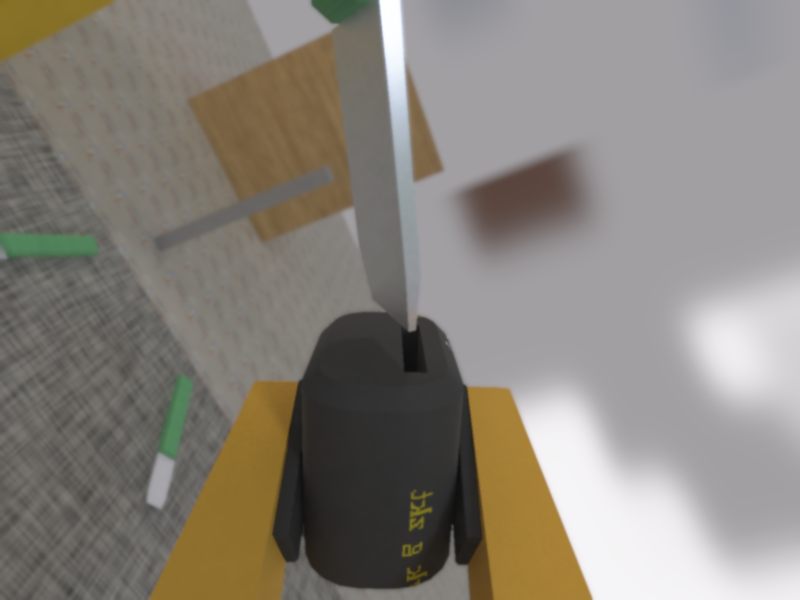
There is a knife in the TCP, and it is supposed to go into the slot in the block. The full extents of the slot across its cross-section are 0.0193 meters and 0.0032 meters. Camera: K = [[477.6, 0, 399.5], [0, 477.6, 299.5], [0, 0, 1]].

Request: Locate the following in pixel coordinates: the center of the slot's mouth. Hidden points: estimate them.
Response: (412, 345)

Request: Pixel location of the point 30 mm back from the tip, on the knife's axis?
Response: (367, 83)

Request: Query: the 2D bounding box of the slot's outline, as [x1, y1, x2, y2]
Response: [400, 324, 427, 372]

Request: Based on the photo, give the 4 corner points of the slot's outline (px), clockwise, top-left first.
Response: (400, 324), (419, 325), (427, 372), (403, 372)

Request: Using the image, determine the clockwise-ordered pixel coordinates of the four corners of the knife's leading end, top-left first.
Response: (372, 299), (378, 298), (415, 330), (408, 331)

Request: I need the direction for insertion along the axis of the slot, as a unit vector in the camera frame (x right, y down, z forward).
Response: [-0.04, 0.96, 0.27]

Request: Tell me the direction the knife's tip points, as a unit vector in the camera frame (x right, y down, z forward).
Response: [0.09, 0.93, 0.36]

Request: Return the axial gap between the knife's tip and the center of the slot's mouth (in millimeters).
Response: 5.8 mm

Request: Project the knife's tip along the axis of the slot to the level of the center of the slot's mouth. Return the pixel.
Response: (390, 351)

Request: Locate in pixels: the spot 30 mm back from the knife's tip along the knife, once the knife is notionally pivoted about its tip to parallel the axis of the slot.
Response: (400, 85)

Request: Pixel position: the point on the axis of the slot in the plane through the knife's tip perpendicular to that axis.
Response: (414, 308)

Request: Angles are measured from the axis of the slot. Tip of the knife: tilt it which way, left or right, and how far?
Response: 7° to the left

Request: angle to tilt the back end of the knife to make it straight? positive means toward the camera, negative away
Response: -5°

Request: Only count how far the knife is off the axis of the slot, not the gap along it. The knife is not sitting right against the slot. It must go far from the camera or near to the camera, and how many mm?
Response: Far from the camera, by 2.7 mm.

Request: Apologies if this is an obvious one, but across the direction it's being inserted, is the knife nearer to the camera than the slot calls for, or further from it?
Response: nearer

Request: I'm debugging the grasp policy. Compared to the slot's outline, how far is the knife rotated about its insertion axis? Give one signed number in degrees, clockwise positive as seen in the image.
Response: -22°

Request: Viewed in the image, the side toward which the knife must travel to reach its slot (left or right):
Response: Right
